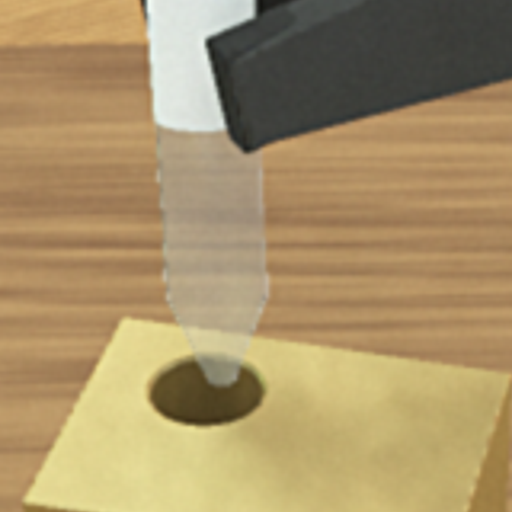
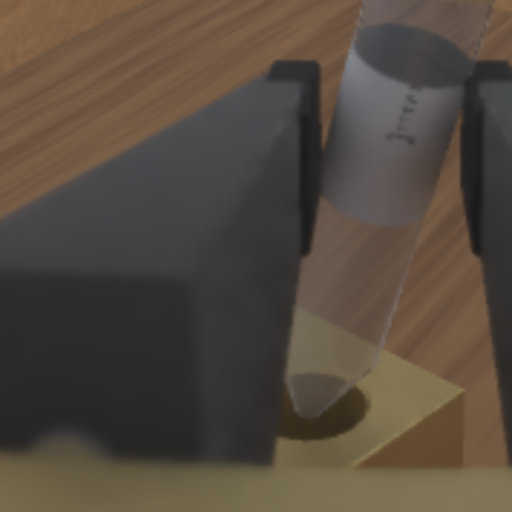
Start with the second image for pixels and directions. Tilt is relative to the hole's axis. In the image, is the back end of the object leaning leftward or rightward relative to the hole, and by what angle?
Rightward, 14°
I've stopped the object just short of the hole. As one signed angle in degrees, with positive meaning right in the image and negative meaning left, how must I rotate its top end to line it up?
-14°
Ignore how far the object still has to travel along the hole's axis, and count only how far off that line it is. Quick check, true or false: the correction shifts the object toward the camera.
False
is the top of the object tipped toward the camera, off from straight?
yes
